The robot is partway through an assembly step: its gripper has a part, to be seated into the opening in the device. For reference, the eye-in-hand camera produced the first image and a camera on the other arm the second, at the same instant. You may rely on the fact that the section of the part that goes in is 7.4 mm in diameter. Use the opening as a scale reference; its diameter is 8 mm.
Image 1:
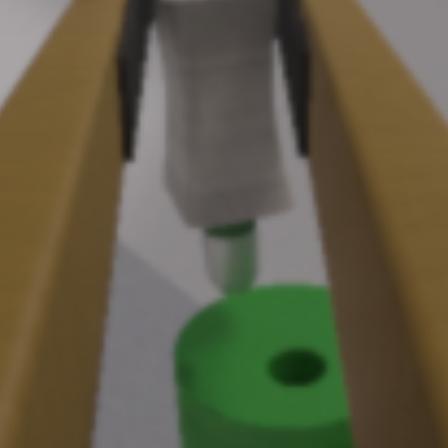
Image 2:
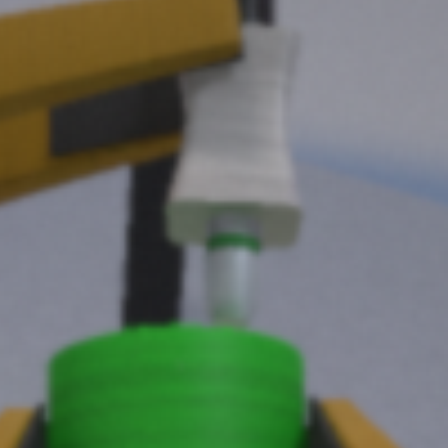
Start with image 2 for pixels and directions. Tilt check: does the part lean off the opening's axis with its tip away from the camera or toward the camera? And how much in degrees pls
toward, 1 degree

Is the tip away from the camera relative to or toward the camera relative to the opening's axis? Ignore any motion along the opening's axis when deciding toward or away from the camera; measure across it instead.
away
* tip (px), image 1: (234, 285)
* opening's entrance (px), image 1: (296, 365)
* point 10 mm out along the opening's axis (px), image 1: (296, 305)
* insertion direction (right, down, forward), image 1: [0.05, 0.95, 0.32]
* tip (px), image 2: (230, 323)
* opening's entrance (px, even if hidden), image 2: (144, 367)
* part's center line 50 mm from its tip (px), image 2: (239, 13)
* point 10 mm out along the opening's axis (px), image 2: (143, 291)
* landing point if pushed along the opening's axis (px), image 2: (233, 375)
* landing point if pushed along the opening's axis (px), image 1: (236, 326)
